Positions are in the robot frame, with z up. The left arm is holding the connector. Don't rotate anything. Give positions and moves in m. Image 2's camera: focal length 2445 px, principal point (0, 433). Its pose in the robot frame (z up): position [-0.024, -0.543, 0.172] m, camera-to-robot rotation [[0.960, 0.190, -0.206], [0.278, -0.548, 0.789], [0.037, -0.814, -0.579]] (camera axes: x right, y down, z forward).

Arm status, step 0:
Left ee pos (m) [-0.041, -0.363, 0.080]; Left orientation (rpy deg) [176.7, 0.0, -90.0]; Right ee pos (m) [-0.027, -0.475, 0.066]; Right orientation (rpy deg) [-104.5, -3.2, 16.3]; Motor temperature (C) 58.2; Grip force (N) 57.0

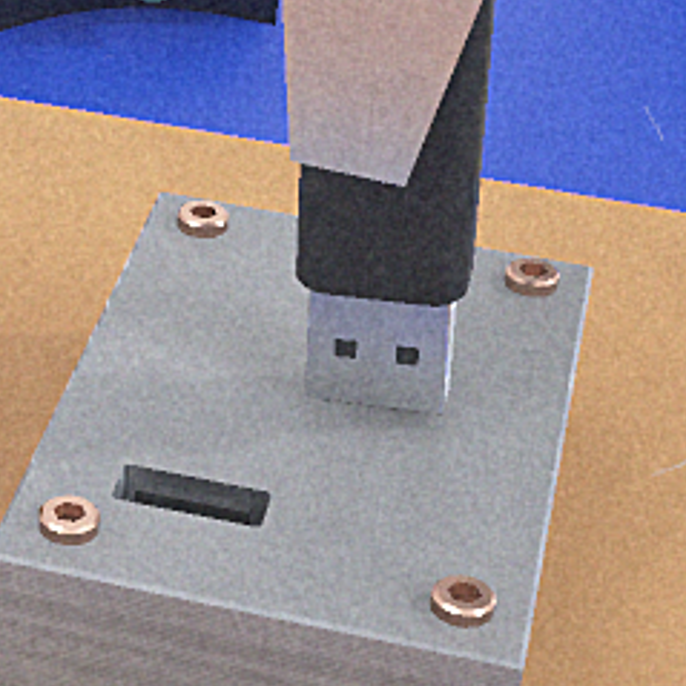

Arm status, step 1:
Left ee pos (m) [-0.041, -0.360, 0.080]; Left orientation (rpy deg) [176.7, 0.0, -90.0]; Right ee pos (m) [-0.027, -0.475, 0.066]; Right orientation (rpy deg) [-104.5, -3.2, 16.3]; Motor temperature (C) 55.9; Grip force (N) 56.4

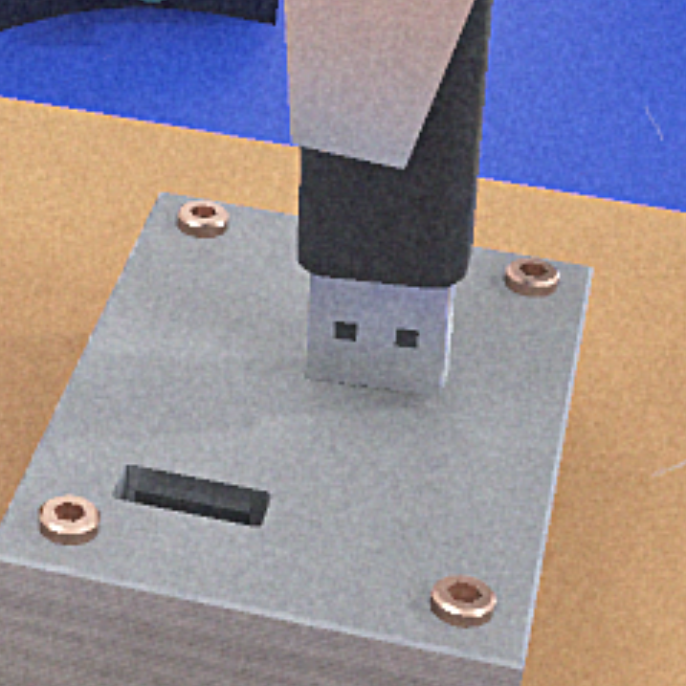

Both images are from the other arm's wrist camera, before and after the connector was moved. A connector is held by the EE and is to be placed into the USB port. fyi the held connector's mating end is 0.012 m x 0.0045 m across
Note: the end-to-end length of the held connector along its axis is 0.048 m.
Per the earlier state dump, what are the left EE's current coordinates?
[-0.041, -0.360, 0.080]
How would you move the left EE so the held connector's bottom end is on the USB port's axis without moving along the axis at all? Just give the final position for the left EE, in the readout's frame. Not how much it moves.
[-0.053, -0.382, 0.080]
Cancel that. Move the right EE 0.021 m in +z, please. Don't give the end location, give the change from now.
[0.000, 0.000, 0.021]
